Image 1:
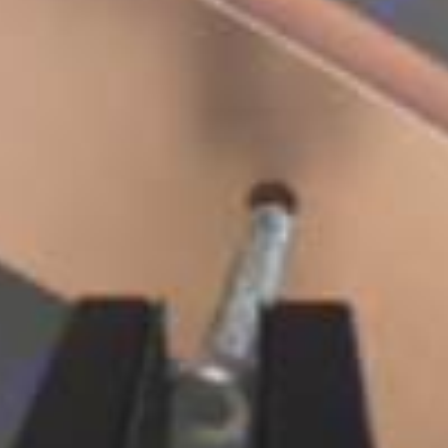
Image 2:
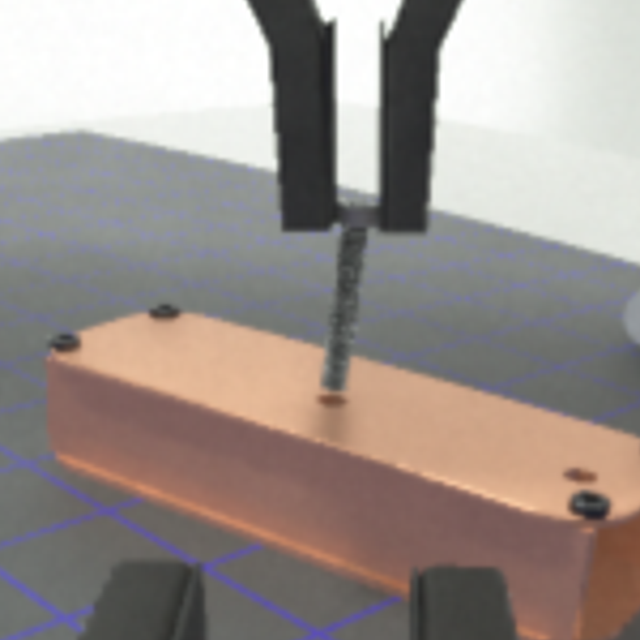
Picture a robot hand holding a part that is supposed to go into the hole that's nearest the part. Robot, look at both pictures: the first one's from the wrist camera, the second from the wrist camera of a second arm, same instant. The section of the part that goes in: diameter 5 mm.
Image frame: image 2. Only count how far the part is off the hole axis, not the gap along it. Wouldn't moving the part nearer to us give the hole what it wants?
Yes
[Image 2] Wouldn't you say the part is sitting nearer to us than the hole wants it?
No
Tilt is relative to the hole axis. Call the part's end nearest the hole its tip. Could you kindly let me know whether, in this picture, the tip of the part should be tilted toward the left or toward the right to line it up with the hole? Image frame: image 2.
The tip should be tilted toward the right.
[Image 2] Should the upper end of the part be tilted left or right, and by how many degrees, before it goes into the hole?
Left, 4 degrees
